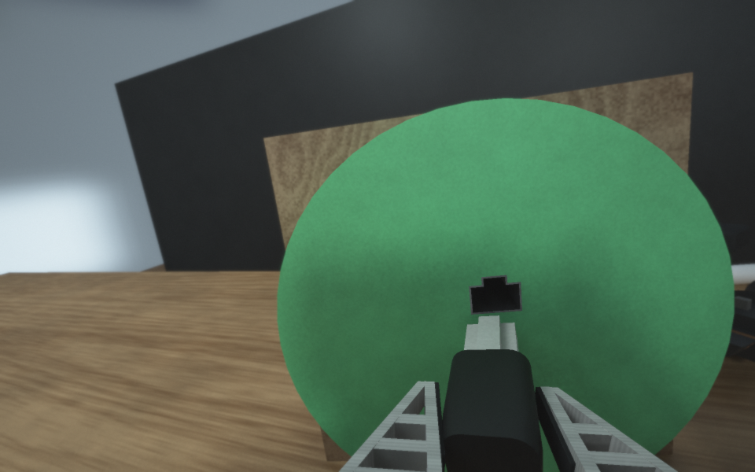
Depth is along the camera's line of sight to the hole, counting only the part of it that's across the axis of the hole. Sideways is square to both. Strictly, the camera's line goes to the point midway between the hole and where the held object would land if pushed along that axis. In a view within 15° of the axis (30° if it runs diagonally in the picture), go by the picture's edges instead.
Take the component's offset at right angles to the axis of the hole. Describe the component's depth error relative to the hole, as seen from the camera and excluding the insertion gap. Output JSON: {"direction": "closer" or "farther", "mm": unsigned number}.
{"direction": "farther", "mm": 7.4}

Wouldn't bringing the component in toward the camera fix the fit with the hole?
Yes

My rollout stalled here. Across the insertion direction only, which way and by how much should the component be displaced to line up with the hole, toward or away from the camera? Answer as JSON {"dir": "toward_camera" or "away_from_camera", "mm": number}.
{"dir": "toward_camera", "mm": 7.4}

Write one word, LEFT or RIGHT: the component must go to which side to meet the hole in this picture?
RIGHT

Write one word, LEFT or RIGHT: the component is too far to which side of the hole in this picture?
LEFT

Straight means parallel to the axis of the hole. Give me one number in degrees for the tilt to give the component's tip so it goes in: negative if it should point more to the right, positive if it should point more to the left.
+14°

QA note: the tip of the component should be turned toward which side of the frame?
Left

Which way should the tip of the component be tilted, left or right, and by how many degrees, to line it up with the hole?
Left, 14 degrees

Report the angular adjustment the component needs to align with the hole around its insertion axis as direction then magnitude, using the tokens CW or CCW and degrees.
CW 5
